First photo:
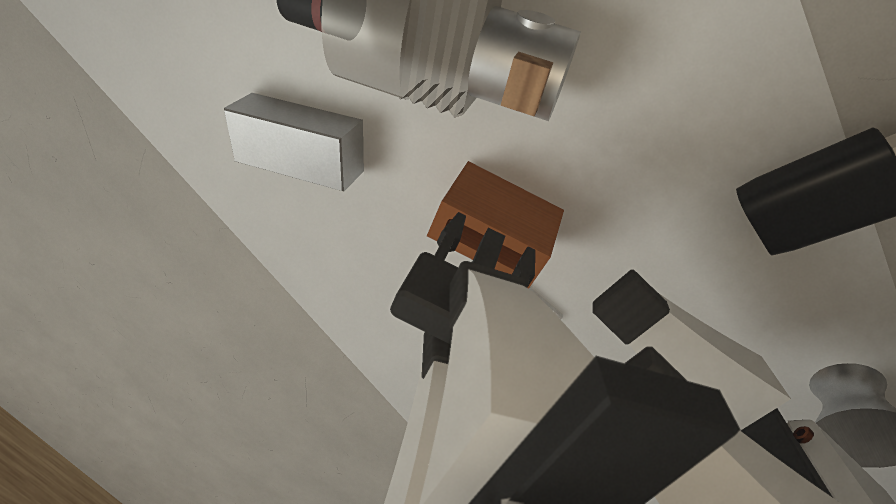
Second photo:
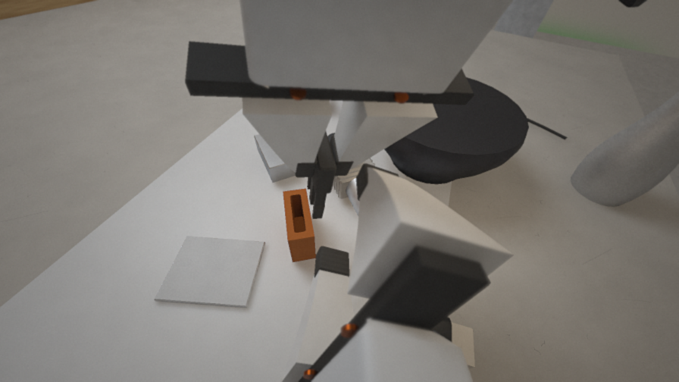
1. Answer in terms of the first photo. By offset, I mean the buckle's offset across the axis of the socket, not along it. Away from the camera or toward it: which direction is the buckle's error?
Toward the camera.

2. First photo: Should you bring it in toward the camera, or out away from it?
Out away from it

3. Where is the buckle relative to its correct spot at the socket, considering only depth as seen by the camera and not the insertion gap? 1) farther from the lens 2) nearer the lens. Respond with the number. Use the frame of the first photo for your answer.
2

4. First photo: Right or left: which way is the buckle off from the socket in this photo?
It's off to the right.

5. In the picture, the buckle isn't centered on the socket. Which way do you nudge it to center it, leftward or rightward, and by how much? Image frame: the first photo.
Leftward, 0.9 mm

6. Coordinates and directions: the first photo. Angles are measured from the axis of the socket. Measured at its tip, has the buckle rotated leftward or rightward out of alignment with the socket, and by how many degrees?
Leftward, 2.0°

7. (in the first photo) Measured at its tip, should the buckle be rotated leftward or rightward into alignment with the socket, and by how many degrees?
Rightward, 2.0°

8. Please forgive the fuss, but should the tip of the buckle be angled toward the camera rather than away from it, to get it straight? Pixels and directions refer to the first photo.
Yes

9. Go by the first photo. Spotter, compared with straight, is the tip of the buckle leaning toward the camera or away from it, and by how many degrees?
Away from the camera, 6.7°
